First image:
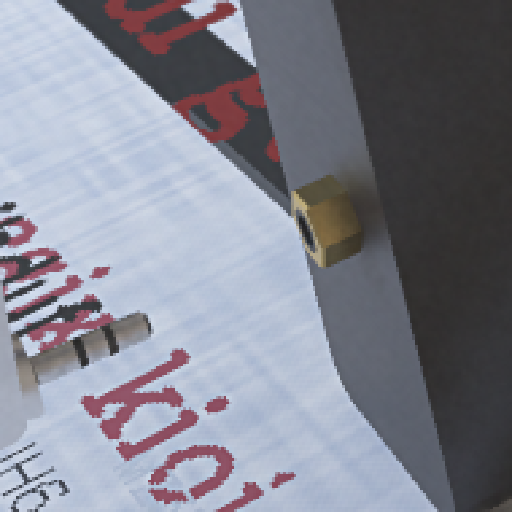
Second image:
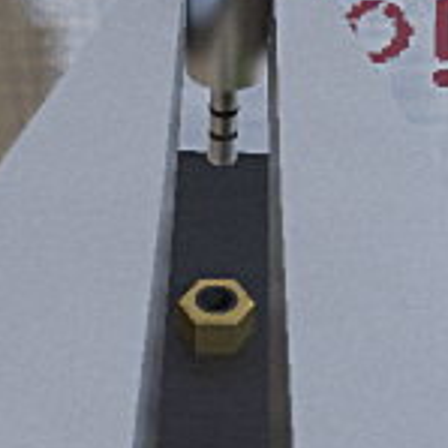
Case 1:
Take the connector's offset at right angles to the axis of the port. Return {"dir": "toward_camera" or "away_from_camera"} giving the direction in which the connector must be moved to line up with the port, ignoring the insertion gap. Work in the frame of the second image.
{"dir": "toward_camera"}
